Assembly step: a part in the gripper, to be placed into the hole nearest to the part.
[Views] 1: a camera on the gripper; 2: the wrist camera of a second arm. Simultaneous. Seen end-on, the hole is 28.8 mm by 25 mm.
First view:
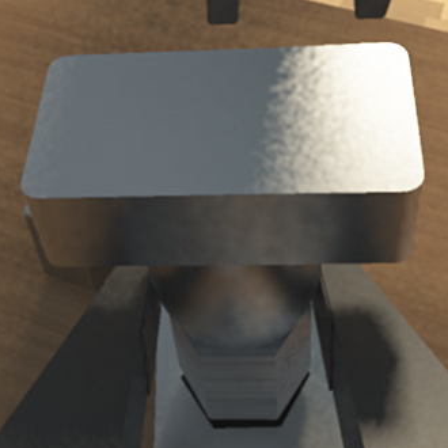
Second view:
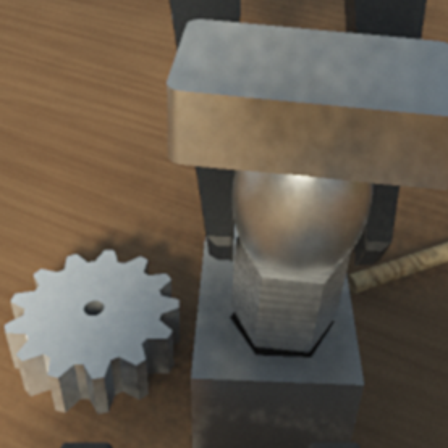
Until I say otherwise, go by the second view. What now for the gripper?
Roll the part 3° counterclockwise, as seen from its tail end. Then push it straight in.

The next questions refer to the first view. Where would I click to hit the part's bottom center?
(244, 370)

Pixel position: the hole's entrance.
(245, 375)

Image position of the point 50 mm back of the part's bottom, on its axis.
(231, 225)

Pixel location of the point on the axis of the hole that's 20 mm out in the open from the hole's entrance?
(243, 328)

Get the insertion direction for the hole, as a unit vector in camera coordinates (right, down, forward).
[0.07, 0.60, 0.80]

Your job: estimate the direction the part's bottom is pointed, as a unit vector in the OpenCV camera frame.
[0.10, 0.62, 0.78]

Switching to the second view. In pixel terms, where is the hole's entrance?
(282, 319)

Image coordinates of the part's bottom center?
(282, 313)

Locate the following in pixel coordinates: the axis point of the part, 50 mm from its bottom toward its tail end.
(305, 167)

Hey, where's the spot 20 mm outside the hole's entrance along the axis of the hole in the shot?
(287, 266)

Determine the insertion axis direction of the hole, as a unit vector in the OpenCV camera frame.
[-0.03, 0.81, 0.58]

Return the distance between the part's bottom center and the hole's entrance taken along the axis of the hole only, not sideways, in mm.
2.3 mm

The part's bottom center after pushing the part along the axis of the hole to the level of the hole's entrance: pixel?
(282, 319)

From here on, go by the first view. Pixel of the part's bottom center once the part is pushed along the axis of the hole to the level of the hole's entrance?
(245, 375)
